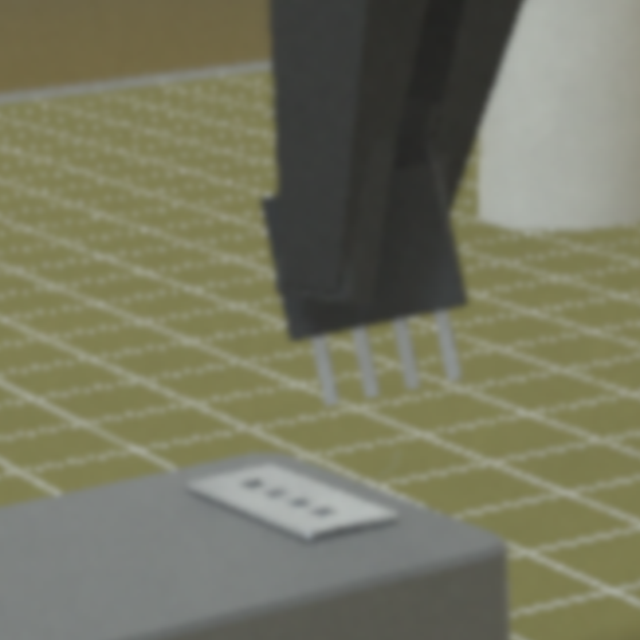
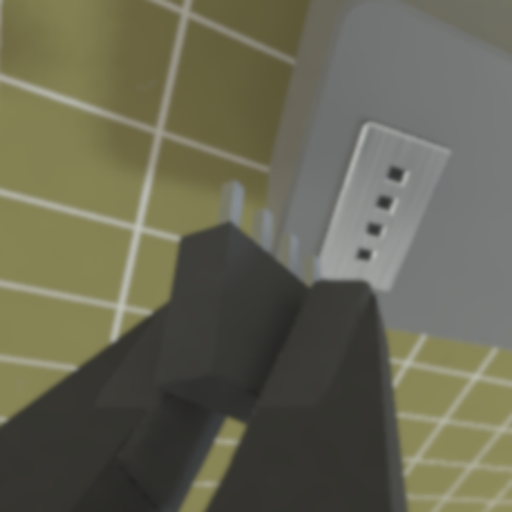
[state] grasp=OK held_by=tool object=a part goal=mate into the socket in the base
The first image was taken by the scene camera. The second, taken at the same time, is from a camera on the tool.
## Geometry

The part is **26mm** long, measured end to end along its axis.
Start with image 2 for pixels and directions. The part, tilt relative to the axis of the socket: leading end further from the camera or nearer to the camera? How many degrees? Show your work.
If it were straight, the part would be seen about 35° from end-on
It's seen about 50° from end-on
Its rear end leans 50 - 35 = 15° further from the camera, so its leading end points nearer to the camera
Final answer: nearer, 15 deg

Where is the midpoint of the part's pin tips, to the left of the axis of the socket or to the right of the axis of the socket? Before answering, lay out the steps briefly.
Leading end at (276, 225), socket at (380, 218)
Gap along the axis ≈ 10.6 mm
Pushed straight in, it lands at (278, 181)
Its miss has a component of 99.2 px to the left
Scale that way ≈ 7.3 px/mm
Offset = 99.2 / 7.3 = 13.6 mm
Final answer: left

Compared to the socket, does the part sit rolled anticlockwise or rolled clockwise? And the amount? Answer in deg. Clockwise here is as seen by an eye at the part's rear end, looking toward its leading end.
anticlockwise, 47 deg

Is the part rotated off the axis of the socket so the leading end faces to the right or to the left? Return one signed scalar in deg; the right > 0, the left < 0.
4

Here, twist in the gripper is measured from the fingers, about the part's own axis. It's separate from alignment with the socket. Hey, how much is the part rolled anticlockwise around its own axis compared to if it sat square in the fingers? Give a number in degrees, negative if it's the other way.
15

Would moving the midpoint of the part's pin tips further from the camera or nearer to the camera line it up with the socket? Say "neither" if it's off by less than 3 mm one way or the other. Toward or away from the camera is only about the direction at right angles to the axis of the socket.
further
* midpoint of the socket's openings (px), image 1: (289, 497)
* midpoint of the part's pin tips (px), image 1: (393, 392)
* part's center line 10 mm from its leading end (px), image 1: (376, 310)
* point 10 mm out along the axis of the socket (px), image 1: (285, 416)
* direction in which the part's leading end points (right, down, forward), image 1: [0.21, 0.98, 0.01]
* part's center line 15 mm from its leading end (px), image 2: (269, 326)
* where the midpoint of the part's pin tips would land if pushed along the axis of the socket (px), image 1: (397, 476)
